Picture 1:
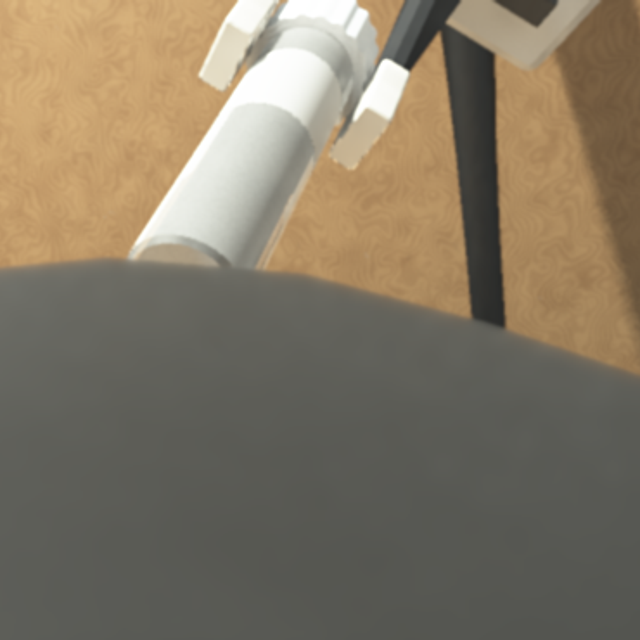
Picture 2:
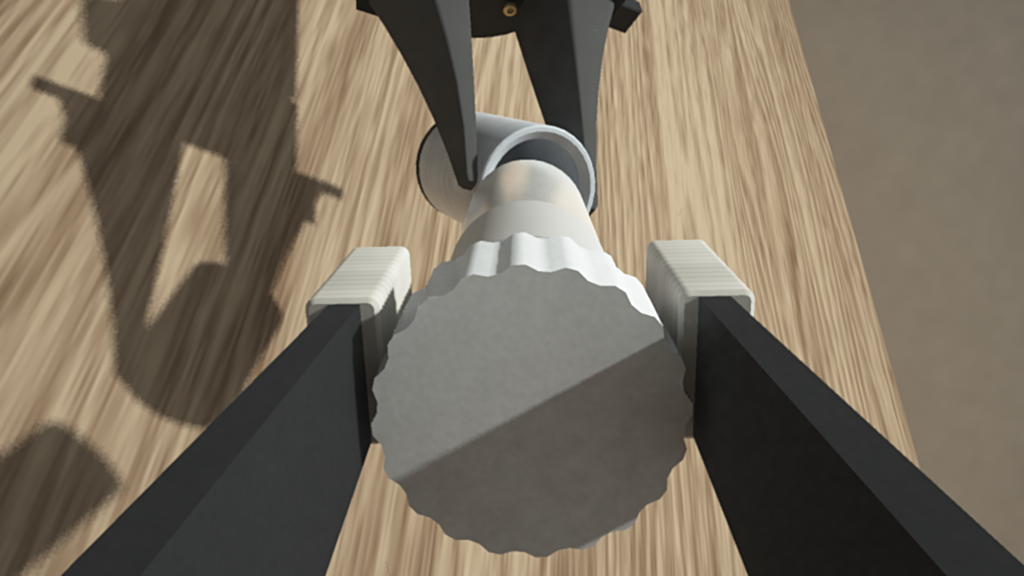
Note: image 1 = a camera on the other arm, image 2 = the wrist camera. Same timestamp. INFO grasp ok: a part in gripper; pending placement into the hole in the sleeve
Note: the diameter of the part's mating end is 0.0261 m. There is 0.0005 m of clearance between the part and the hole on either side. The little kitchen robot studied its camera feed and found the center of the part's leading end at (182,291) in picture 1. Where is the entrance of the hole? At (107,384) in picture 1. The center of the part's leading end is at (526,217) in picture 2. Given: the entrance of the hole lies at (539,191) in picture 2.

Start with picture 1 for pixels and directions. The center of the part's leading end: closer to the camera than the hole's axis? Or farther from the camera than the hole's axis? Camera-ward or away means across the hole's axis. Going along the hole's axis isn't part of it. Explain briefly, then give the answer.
Picture 1: tip at (182,291), hole at (107,384)
Picture 2: tip at (526,217), hole at (539,191)
Let g be the gap along the axis, d the offset away from picture 1's camera, and s the offset to the right in picture 1
s ≈ 14.8 mm
In picture 1 it looks 18.7 mm out along the axis: 0.85 g - 0.52 d + 0.04 s = 18.7
In picture 2 it looks 6.3 mm across the axis (down is positive): 1.0 d + 0.03 s = 6.3
Solving: g = 24.9 mm, d = 5.9 mm
Answer: farther

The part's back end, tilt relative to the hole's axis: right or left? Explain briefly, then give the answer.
Tip at (182,291)
50 mm back along its center line: (258,156)
If it were straight, that would be at (170,123)
The difference has a component of 88.5 px right
At about 4.25 px/mm, that's 88.5 / 4.25 = 20.8 mm
Its back end leans asin(20.8 / 50) = 25° that way, so its tip points left
Answer: right

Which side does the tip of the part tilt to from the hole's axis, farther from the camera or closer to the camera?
closer
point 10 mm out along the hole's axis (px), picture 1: (107,338)
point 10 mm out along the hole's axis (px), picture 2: (557,198)
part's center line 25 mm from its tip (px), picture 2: (527,242)
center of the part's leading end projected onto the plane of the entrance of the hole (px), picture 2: (483,198)
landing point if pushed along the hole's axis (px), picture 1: (189,397)
